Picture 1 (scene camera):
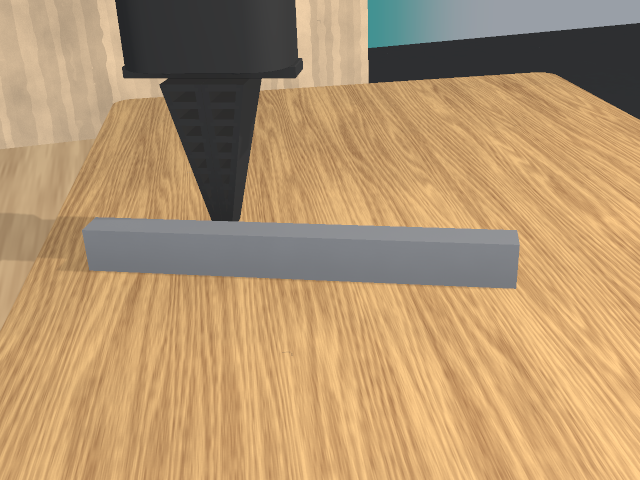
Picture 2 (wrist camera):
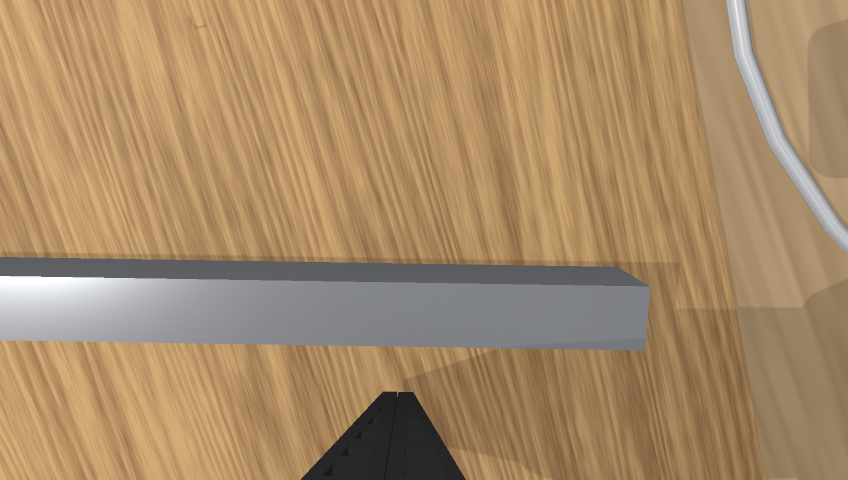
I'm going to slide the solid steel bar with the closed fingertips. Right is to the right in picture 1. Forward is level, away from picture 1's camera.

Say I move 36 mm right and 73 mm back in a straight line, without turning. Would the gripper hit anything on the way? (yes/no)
yes
